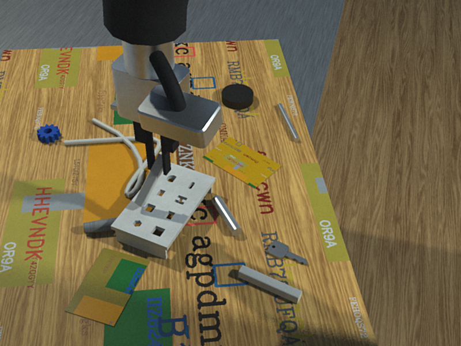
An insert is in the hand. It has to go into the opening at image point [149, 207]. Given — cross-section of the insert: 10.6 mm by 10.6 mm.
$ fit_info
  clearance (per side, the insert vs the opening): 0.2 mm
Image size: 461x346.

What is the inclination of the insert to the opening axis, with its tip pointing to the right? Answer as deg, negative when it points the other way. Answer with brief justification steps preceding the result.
Tip at (139, 203)
50 mm back along its center line: (158, 167)
If it were straight, that would be at (135, 170)
The difference has a component of 22.4 px to the right
At about 0.95 px/mm, that's 22.4 / 0.95 = 23.6 mm
Its top leans asin(23.6 / 50) = 28° that way, so its tip points to the left
So: -28

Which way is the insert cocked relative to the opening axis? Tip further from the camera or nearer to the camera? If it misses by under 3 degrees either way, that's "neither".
nearer

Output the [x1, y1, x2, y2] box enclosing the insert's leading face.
[133, 198, 145, 207]

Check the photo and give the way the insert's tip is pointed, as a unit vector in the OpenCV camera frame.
[-0.46, 0.78, 0.43]

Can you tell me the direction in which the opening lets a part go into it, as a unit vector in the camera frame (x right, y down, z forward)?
[-0.02, 0.73, 0.69]

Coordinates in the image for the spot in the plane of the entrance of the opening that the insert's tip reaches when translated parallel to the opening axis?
(140, 208)
